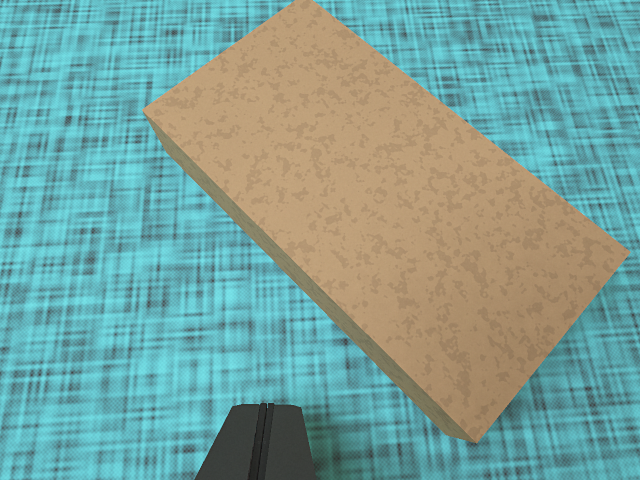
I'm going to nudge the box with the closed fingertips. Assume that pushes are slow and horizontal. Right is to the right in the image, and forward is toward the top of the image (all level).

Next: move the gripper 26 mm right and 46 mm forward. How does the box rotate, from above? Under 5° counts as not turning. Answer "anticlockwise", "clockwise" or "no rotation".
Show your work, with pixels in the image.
The push goes from (267, 413) to (367, 242).
In the image, it goes mostly up.
The center of mass is at (369, 196). Projected to the push's height, it's at (371, 191).
The push's line passes right of the center of mass.
Pushing up, right of the center of mass, turns it counterclockwise.
Answer: anticlockwise
